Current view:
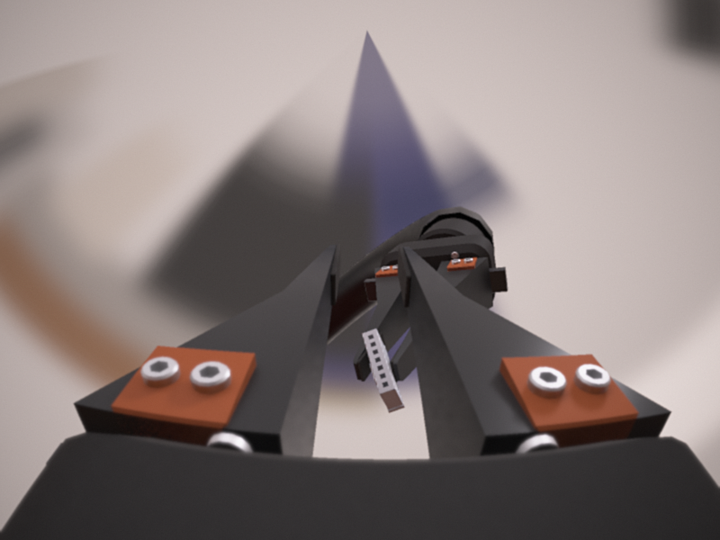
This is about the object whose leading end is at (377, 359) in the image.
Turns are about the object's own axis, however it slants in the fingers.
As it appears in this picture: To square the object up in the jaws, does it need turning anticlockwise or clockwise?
Clockwise

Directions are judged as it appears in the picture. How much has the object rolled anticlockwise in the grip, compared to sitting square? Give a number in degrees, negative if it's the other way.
26
